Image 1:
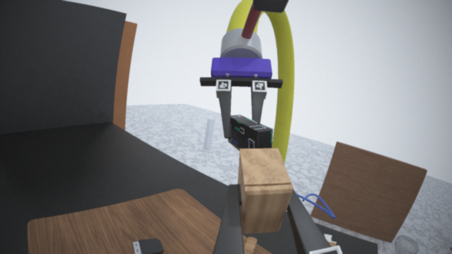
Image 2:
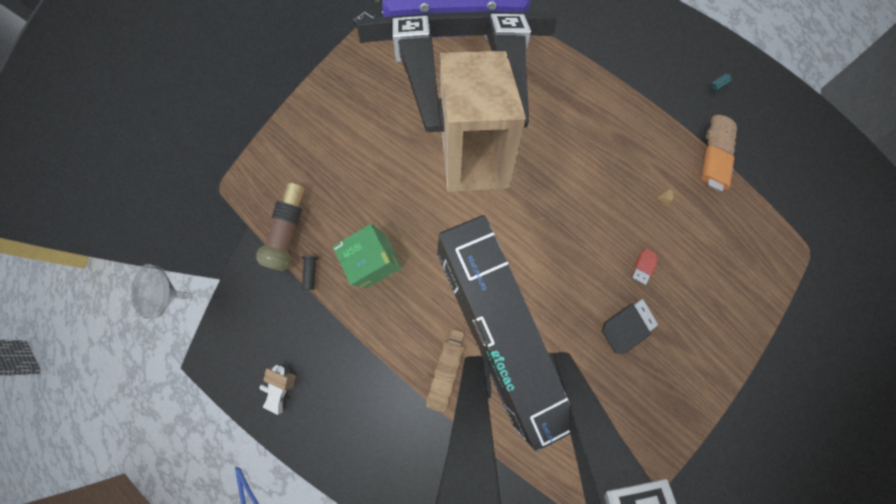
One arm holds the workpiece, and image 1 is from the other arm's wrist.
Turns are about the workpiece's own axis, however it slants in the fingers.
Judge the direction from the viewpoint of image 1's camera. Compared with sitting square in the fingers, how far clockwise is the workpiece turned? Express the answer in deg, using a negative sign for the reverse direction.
-2
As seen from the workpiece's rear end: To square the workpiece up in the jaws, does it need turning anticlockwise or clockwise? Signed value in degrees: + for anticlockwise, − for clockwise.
2
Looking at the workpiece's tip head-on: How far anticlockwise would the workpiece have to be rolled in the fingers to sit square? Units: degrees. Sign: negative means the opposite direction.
-2
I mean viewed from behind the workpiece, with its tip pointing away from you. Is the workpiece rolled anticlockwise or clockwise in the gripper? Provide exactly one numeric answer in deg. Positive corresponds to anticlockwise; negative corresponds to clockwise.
-2
